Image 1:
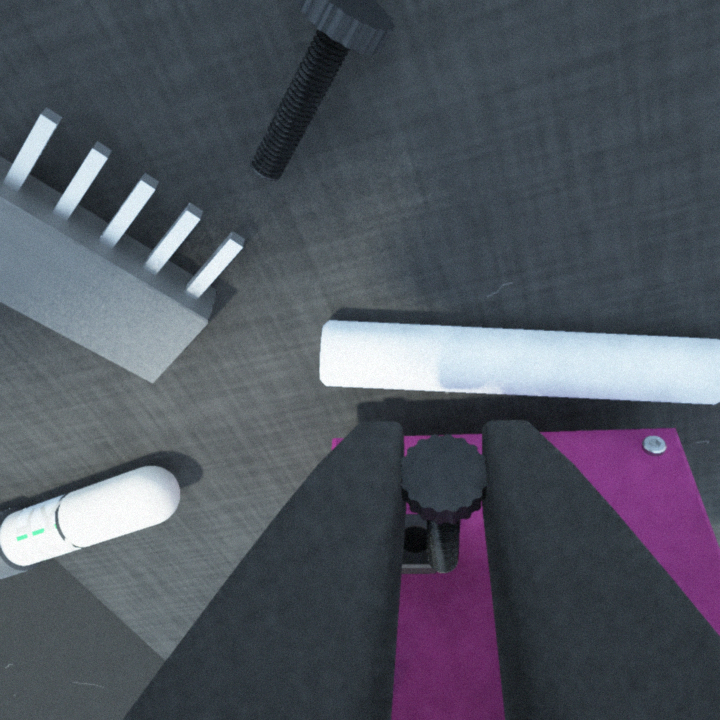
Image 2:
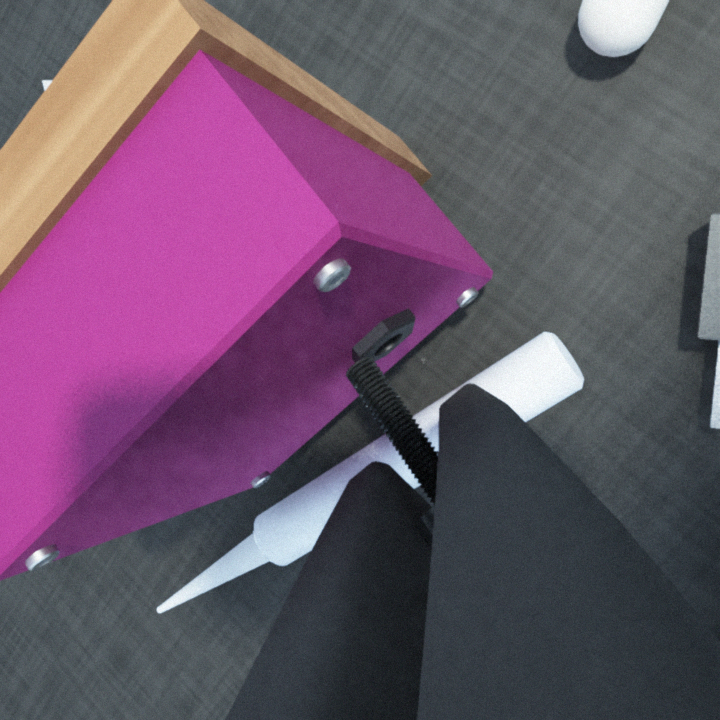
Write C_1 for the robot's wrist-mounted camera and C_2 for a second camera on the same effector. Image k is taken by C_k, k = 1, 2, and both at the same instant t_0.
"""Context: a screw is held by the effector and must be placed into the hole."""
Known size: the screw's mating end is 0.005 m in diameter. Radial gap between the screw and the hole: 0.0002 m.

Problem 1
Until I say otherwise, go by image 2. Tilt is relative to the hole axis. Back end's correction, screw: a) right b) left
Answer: a
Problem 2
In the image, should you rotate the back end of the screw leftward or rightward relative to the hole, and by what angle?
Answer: Rightward, 3°
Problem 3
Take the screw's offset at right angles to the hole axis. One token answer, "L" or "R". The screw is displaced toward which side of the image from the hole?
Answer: L
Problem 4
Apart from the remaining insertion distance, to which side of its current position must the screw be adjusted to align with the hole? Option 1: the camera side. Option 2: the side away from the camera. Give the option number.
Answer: 2
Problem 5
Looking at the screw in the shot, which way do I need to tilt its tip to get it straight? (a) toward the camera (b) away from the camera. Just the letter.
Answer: a
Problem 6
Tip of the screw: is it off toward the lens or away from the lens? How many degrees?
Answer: Away from the lens, 7°
